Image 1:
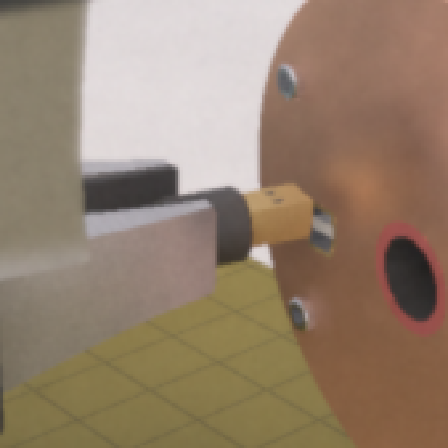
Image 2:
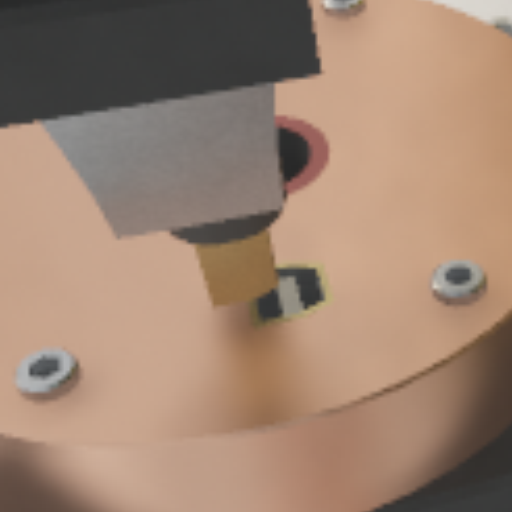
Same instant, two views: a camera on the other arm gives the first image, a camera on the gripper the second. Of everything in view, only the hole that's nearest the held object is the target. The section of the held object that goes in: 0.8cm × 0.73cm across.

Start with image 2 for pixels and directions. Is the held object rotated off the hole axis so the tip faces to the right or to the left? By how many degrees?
right, 2°
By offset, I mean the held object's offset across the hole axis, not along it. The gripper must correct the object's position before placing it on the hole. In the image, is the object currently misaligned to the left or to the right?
To the left
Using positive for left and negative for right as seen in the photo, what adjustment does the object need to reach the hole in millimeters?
-4.5 mm
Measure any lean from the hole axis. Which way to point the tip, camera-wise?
Toward the camera.
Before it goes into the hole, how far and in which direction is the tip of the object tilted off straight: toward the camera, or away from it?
9° away from the camera
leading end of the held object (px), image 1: (303,210)
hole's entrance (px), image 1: (319,228)
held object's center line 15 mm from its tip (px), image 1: (222,226)
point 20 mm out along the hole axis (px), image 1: (220,259)
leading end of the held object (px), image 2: (243,275)
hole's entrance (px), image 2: (288,290)
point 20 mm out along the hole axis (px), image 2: (263,151)
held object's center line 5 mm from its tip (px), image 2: (235,246)
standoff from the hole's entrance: 3.3 mm
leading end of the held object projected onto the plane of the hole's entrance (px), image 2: (247,296)
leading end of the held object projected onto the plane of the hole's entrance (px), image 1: (319,205)
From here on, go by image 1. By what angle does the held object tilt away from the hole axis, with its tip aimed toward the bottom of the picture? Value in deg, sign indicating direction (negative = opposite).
6
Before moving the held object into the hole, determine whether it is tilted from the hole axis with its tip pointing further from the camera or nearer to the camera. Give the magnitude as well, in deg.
nearer, 7°
